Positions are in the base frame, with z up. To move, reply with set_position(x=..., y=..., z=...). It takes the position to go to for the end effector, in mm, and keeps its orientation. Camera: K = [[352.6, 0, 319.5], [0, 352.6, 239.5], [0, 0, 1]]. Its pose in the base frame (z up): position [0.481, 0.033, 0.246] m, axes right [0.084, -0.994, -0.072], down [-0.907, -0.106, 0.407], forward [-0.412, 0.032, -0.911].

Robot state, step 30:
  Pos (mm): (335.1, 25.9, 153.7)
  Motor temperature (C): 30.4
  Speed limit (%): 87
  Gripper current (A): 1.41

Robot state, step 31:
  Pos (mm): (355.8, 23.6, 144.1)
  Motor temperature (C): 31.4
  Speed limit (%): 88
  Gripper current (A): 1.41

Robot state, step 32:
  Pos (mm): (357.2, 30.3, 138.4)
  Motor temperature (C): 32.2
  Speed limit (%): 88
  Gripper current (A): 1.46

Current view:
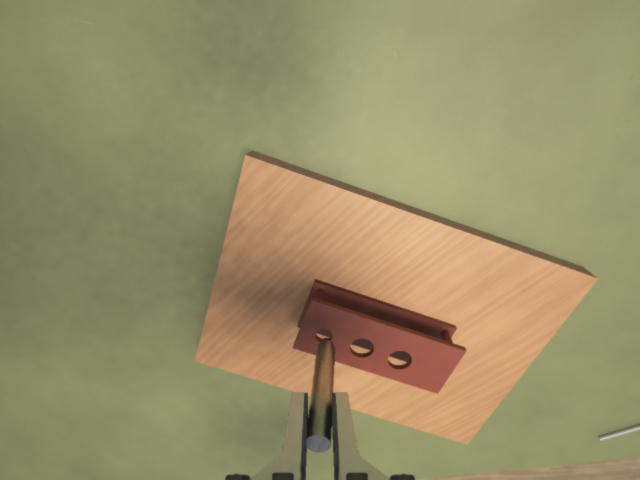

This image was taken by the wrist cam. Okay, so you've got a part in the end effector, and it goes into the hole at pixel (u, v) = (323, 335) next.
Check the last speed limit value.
88%
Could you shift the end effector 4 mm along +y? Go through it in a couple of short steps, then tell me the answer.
Now at (357.2, 30.3, 138.4)
Move by (0.0, 4.0, 0.0)
x: 357.2 + 0.0 = 357.2
y: 30.3 + 4.0 = 34.3
z: 138.4 + 0.0 = 138.4
Answer: set_position(x=357.2, y=34.3, z=138.4)
